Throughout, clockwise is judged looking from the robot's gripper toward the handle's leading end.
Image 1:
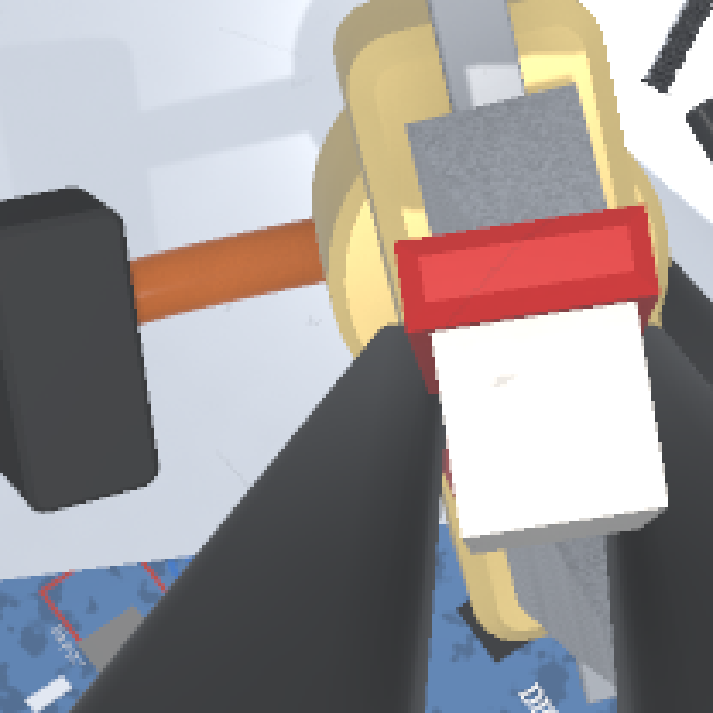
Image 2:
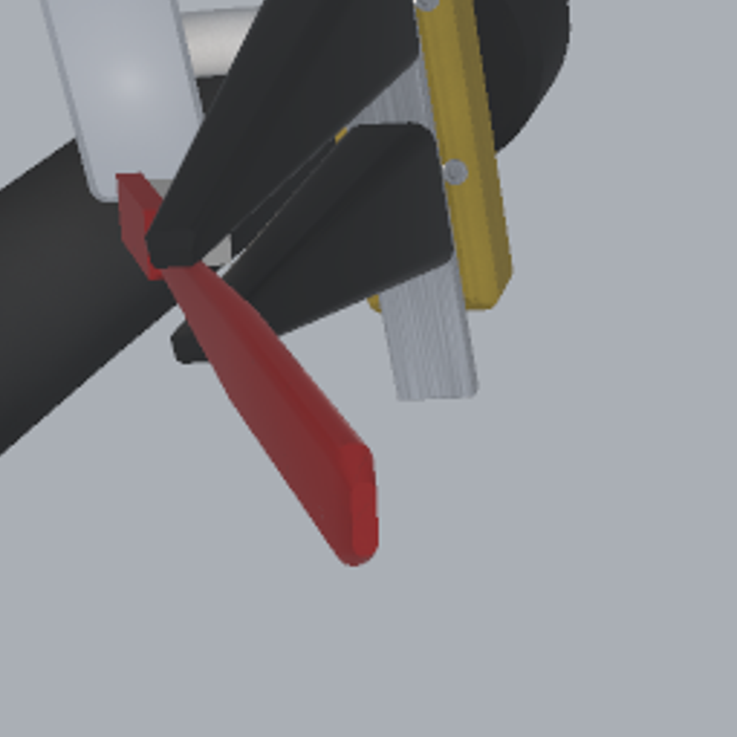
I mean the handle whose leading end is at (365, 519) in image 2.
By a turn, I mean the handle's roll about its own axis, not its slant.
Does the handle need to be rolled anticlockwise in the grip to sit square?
No
